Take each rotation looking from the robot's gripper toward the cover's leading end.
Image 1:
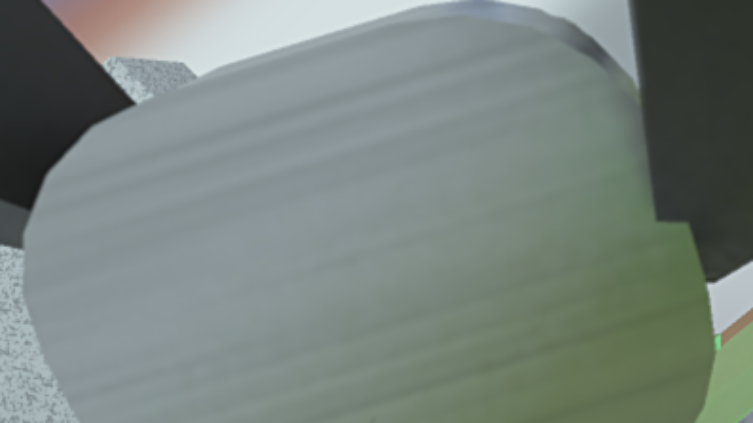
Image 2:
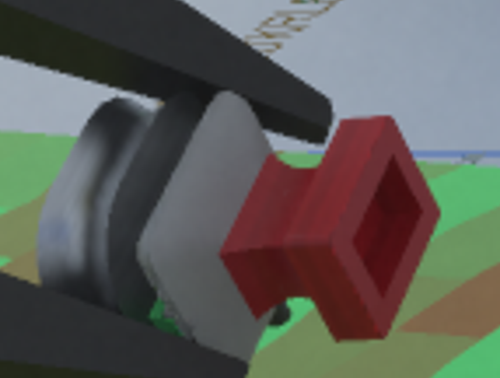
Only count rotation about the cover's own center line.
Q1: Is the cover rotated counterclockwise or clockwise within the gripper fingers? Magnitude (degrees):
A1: counterclockwise, 16°
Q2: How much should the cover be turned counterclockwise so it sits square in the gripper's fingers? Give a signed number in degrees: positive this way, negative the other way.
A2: -16
